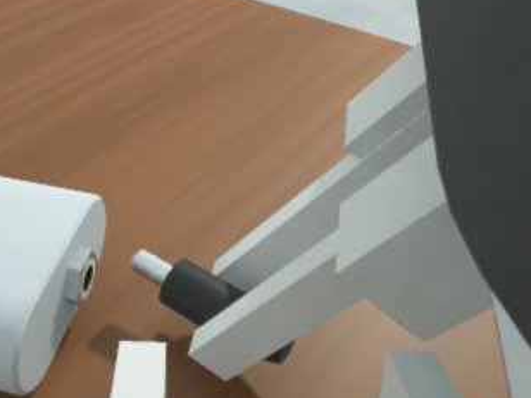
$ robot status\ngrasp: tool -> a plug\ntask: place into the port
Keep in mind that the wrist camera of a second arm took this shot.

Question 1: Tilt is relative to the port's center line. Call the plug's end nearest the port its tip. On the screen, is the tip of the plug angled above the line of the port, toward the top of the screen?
Yes
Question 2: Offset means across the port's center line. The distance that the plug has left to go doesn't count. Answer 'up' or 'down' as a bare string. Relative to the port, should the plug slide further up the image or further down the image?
down
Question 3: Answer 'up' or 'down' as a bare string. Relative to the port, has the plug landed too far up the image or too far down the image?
up
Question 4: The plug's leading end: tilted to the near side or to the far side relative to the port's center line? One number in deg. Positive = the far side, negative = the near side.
14
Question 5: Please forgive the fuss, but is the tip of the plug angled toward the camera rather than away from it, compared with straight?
No
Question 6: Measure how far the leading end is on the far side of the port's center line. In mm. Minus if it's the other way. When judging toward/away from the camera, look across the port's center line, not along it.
6.8
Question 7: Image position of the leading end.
(135, 258)
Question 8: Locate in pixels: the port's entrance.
(87, 278)
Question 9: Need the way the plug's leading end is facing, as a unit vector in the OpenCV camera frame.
[-0.80, -0.40, 0.46]
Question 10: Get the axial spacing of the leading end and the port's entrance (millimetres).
8.3 mm
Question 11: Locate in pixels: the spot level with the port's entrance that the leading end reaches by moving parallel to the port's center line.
(102, 251)
